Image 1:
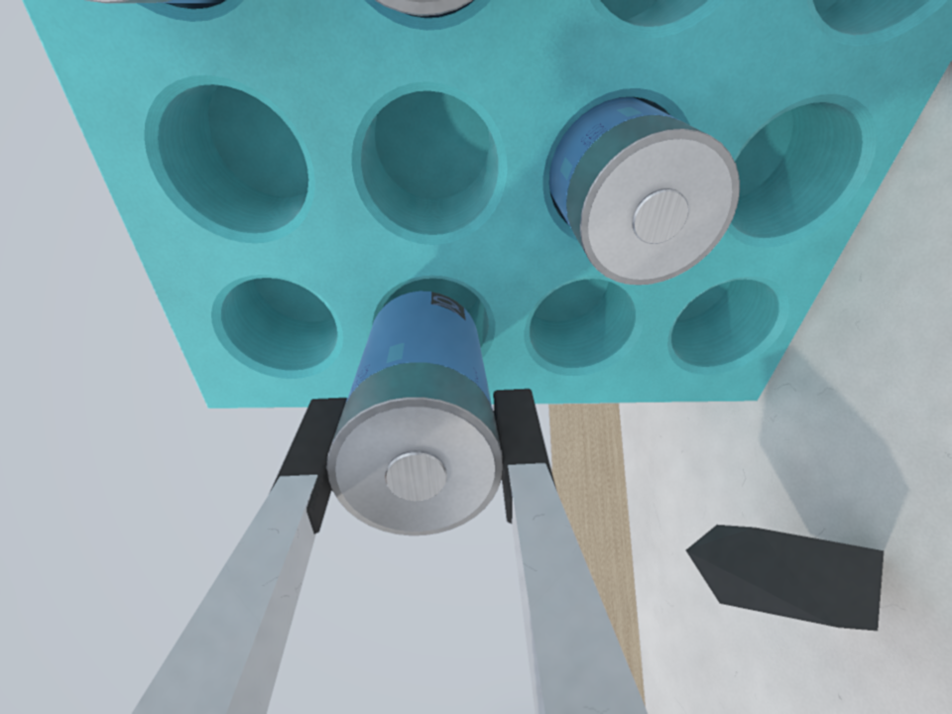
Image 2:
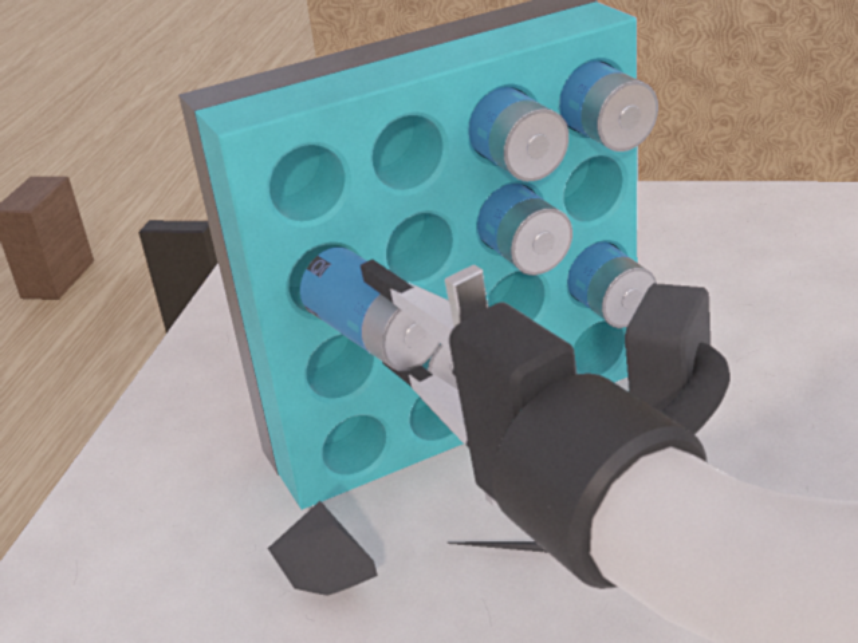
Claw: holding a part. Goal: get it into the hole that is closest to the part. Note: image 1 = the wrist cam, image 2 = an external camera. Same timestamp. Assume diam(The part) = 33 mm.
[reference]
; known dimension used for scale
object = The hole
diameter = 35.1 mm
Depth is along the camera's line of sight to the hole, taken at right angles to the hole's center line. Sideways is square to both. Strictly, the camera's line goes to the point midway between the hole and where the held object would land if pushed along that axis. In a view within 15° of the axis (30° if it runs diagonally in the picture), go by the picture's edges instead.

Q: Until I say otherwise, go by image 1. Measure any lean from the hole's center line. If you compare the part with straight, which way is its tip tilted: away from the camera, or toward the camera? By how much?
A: Away from the camera, 12 degrees
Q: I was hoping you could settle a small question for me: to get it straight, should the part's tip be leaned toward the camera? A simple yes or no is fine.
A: Yes
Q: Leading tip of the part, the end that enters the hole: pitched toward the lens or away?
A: Away
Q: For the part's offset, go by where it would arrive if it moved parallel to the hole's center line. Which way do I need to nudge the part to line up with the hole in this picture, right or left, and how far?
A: Right, 3 mm
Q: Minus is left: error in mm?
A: -3 mm
